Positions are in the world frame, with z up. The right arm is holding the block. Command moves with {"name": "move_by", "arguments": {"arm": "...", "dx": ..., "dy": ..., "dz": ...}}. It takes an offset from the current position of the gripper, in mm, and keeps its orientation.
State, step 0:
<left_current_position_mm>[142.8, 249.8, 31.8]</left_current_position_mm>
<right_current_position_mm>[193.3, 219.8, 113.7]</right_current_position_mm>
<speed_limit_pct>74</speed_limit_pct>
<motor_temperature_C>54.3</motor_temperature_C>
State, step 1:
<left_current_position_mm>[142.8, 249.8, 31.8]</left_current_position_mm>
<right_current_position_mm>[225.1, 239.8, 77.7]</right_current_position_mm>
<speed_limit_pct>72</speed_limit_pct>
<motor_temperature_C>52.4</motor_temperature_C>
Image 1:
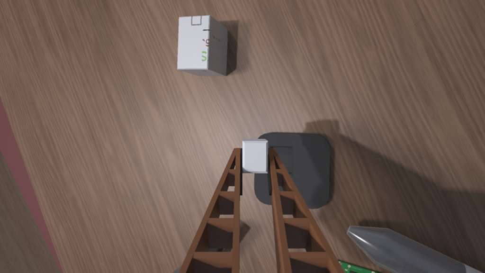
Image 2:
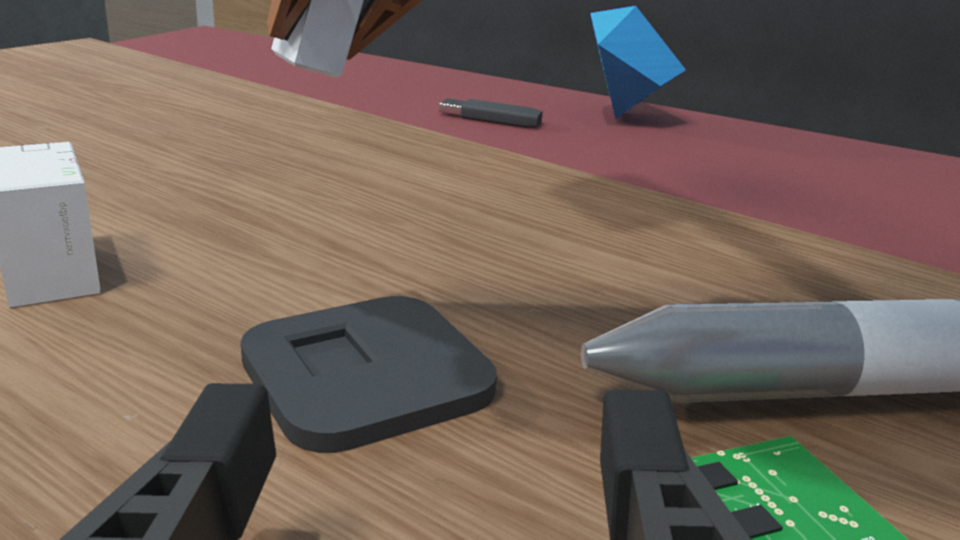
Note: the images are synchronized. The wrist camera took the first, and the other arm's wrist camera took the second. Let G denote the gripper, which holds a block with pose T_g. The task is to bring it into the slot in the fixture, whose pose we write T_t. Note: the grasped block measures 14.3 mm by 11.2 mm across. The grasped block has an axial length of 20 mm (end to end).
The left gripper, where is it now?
[142.8, 249.8, 31.8]
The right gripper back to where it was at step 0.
{"name": "move_by", "arguments": {"arm": "right", "dx": -31.8, "dy": -20.0, "dz": 36.0}}
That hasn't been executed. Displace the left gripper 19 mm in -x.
{"name": "move_by", "arguments": {"arm": "left", "dx": -19.0, "dy": 0.0, "dz": 0.0}}
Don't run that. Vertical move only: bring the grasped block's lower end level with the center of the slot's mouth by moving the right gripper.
{"name": "move_by", "arguments": {"arm": "right", "dx": 0.0, "dy": 0.0, "dz": -67.3}}
